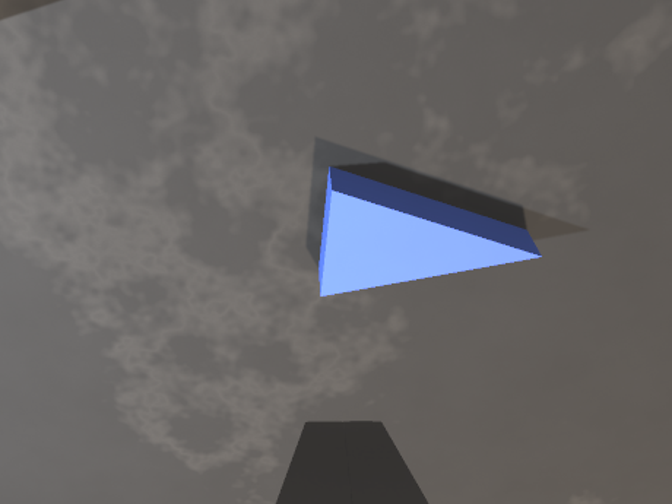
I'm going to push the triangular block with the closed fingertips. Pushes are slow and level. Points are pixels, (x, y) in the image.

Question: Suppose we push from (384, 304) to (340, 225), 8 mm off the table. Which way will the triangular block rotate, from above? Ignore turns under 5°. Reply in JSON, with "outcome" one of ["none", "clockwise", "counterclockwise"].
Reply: {"outcome": "clockwise"}
